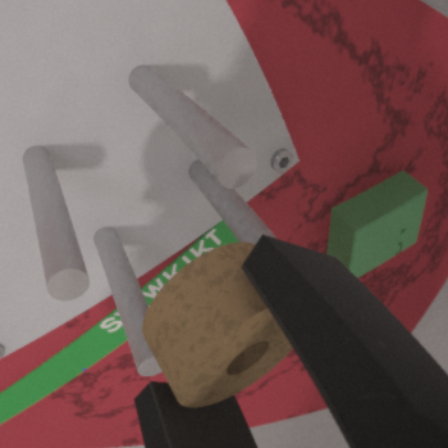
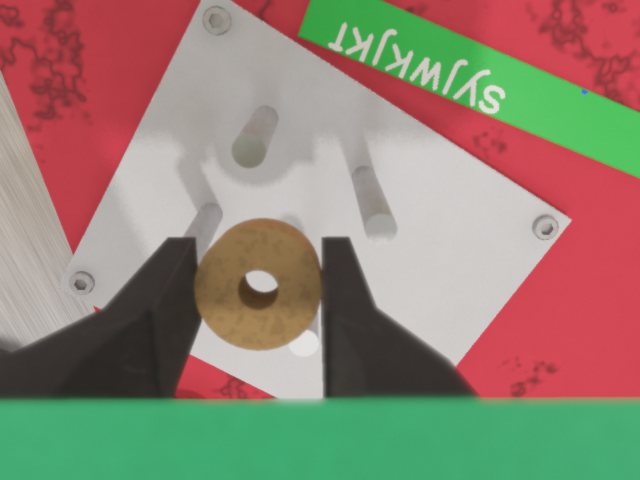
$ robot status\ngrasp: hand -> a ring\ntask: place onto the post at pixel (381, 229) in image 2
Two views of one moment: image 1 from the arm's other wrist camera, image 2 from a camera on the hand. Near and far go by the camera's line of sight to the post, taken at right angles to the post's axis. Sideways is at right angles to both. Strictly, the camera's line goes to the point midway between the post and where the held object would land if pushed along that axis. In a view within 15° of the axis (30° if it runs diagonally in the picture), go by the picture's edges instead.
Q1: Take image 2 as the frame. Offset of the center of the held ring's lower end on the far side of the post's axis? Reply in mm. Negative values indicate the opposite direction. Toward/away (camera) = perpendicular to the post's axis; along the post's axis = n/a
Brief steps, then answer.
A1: Image 2: leading end at (264, 274), post at (381, 229)
Image 1: leading end at (206, 299), post at (154, 366)
Let g be the gap along the axis, d the offset away from image 2's camera, and s the offset to the right in image 2
s ≈ -23.0 mm
In image 2 it looks 1.0 mm out along the axis: 0.34 g + 0.9 d + 0.27 s = 1.0
In image 1 it looks -6.2 mm out along the axis: 0.84 g - 0.36 d + 0.41 s = -6.2
Solving: g = 6.3 mm, d = 5.6 mm
Final answer: 5.6
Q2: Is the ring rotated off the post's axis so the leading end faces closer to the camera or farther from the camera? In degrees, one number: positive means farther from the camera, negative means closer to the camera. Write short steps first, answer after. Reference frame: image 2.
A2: Leading end at (264, 274)
10 mm back along its center line: (259, 287)
If it were straight, that would be at (259, 296)
The difference has a component of 8.7 px closer to the camera
At about 5.24 px/mm, that's 8.7 / 5.24 = 1.7 mm
Its back end leans asin(1.7 / 10) = 10° that way, so its leading end points farther from the camera
Final answer: 10
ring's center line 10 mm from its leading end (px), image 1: (241, 348)
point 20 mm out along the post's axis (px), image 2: (394, 268)
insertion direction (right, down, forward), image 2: [-0.01, -0.35, 0.94]
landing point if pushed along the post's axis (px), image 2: (266, 261)
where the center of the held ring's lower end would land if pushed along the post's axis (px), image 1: (191, 271)
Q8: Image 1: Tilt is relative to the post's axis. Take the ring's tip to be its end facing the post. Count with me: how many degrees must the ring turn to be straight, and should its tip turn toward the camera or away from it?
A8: 7 degrees, away from the camera.
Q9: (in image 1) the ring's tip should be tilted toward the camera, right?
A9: no
